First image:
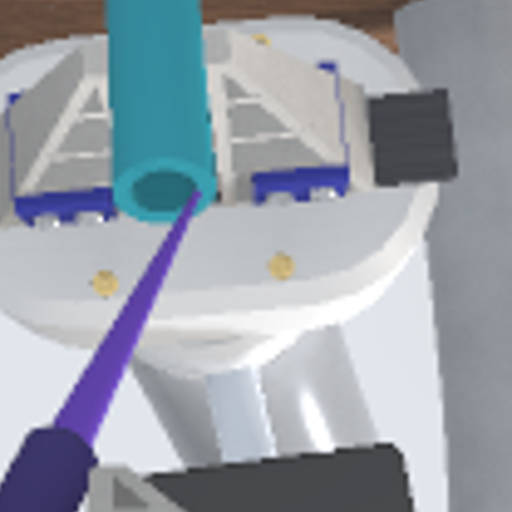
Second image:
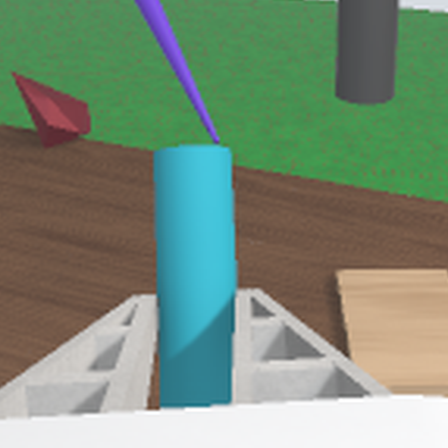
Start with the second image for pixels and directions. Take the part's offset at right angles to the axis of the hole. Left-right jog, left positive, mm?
4.5 mm
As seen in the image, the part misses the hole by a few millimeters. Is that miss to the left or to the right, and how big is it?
To the right, 4.5 mm
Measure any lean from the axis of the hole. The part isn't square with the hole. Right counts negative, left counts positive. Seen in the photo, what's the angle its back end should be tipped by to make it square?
-22°
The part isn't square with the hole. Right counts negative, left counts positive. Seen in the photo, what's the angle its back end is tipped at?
22°
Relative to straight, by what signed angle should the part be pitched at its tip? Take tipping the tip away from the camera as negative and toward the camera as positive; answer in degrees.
-10°
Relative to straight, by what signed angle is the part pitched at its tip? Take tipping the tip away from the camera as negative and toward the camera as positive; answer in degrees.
+10°
